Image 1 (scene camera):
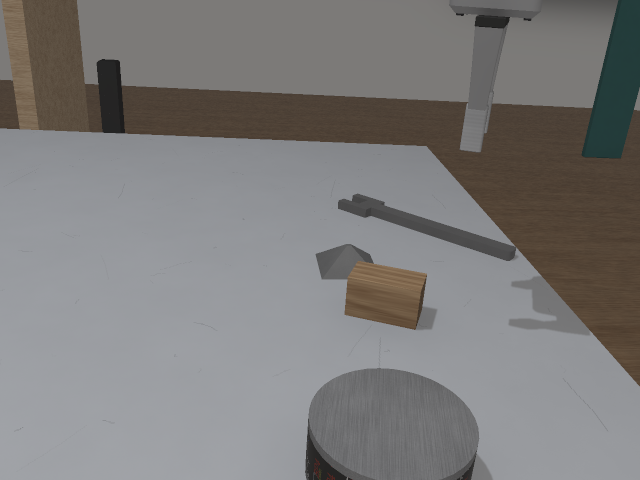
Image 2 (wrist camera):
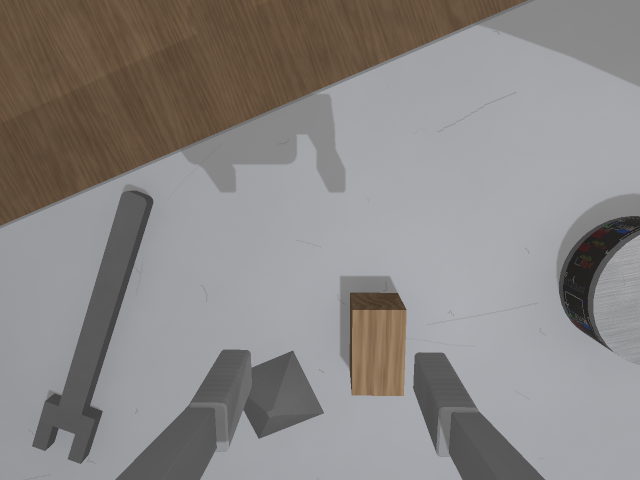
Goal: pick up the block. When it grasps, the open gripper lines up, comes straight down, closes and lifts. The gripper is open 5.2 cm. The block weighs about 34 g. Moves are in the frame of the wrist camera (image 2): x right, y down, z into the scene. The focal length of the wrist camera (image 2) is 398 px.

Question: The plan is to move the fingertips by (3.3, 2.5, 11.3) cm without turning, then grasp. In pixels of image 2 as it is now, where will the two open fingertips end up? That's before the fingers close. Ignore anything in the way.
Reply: (337, 349) and (423, 350)

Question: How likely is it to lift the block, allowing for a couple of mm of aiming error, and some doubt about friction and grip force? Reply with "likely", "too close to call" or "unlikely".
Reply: likely

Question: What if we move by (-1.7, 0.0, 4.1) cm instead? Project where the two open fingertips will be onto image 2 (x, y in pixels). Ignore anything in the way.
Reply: (228, 337) and (350, 339)

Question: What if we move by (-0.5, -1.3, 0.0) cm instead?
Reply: (236, 329) and (398, 331)

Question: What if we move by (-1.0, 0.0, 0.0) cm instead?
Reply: (220, 369) and (381, 371)

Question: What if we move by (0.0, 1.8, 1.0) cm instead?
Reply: (256, 410) and (406, 413)

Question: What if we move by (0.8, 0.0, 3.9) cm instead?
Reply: (285, 339) and (410, 341)

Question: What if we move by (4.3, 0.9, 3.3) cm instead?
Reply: (371, 363) and (501, 365)

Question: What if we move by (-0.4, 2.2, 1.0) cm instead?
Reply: (245, 421) and (394, 424)
